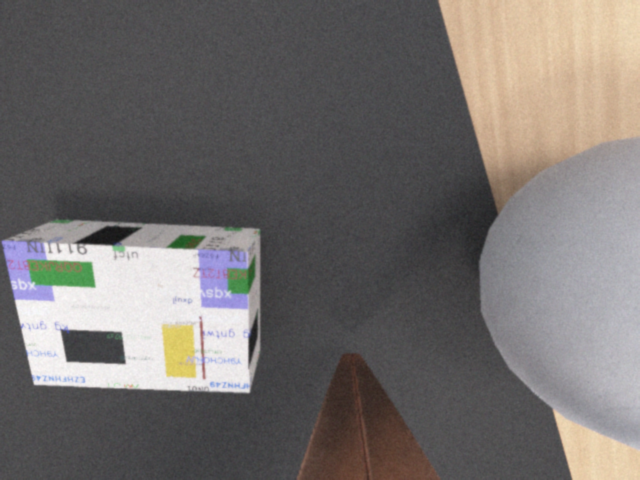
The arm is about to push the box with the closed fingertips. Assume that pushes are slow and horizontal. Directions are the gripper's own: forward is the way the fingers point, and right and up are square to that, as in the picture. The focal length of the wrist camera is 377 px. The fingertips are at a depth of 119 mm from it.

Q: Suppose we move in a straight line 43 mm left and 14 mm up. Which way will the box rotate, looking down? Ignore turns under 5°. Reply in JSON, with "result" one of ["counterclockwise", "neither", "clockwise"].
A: {"result": "neither"}

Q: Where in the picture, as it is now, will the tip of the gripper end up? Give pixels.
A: [209, 320]

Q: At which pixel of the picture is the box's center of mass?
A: [150, 304]

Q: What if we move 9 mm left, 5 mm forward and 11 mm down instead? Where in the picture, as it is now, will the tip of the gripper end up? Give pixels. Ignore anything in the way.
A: [322, 377]

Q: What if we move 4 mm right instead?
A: [362, 359]
